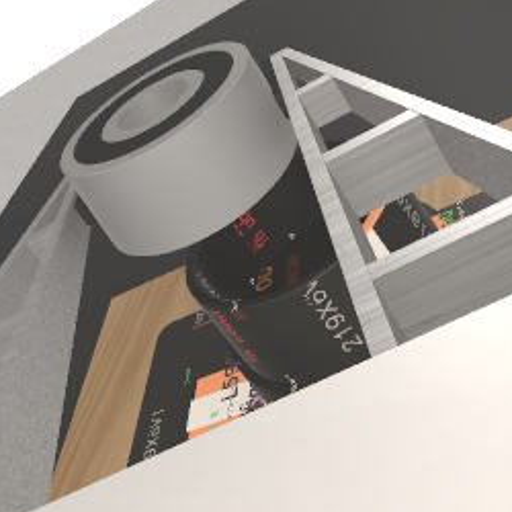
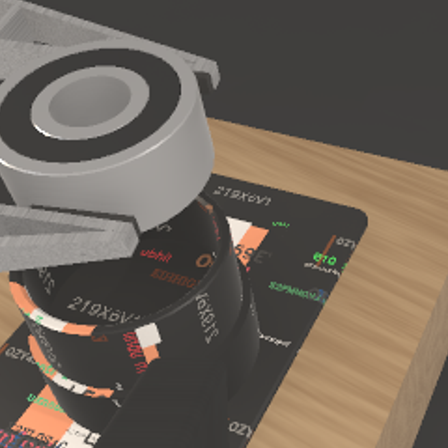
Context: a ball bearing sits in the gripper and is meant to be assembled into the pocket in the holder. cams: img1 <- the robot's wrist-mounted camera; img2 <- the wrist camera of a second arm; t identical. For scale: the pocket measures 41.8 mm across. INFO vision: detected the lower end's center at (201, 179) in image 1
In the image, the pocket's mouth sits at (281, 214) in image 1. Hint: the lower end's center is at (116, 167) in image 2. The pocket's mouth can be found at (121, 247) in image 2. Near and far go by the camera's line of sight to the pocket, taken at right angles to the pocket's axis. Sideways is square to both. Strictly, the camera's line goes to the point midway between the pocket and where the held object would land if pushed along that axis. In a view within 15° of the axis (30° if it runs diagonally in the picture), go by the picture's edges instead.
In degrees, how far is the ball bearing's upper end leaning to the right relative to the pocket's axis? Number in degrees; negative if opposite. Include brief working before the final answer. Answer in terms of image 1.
Lower end at (201, 179)
10 mm back along its center line: (174, 138)
If it were straight, that would be at (171, 140)
The difference has a component of 3.5 px to the right
At about 5.22 px/mm, that's 3.5 / 5.22 = 0.7 mm
Its upper end leans asin(0.7 / 10) = 4° that way, so its lower end points to the left
Answer: 4
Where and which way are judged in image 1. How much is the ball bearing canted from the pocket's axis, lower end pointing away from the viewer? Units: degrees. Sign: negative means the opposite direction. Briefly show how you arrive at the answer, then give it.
Lower end at (201, 179)
10 mm back along its center line: (174, 138)
If it were straight, that would be at (171, 140)
The difference has a component of 0.3 px toward the viewer
At about 1.79 px/mm, that's 0.3 / 1.79 = 0.2 mm
Its upper end leans asin(0.2 / 10) = 1° that way, so its lower end points away from the viewer
Answer: 1
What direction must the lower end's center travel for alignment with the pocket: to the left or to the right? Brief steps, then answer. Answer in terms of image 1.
Lower end at (201, 179), pocket at (281, 214)
Gap along the axis ≈ 15.7 mm
Pushed straight in, it lands at (245, 237)
Its miss has a component of 42.8 px to the left
Scale that way ≈ 5.04 px/mm
Offset = 42.8 / 5.04 = 8.5 mm
Answer: Right
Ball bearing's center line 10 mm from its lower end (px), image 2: (102, 132)
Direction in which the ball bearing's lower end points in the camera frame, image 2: [0.02, 0.68, 0.73]
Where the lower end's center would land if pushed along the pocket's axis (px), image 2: (133, 220)
